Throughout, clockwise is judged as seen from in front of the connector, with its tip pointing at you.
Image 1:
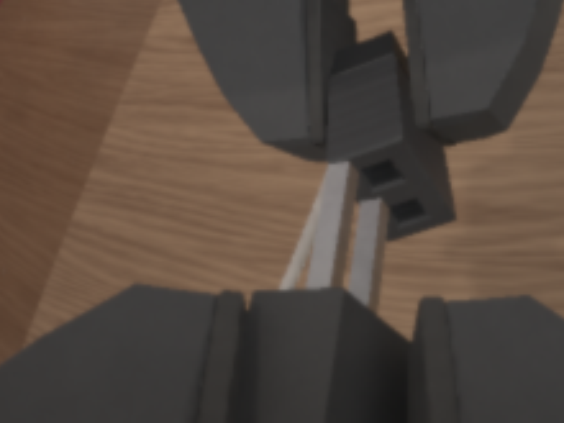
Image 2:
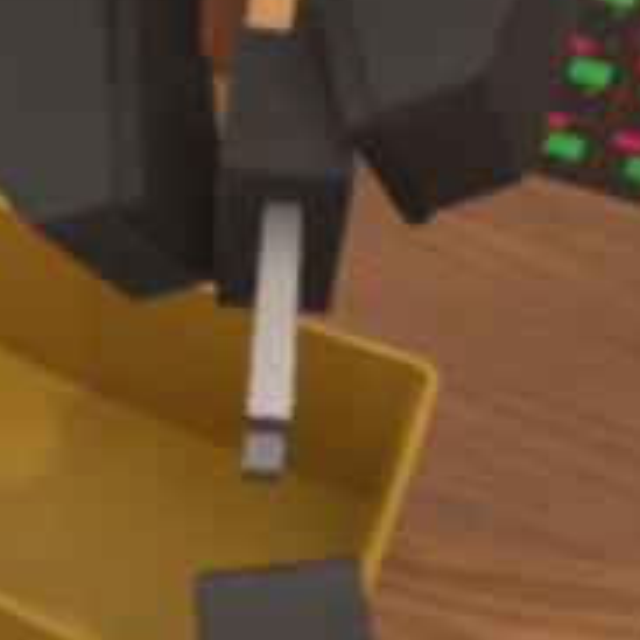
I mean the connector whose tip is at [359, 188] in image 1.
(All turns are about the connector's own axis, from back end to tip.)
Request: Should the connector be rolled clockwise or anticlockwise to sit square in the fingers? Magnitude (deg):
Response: Anticlockwise, 27 deg
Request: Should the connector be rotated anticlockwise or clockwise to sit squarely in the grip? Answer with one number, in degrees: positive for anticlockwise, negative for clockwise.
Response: +27
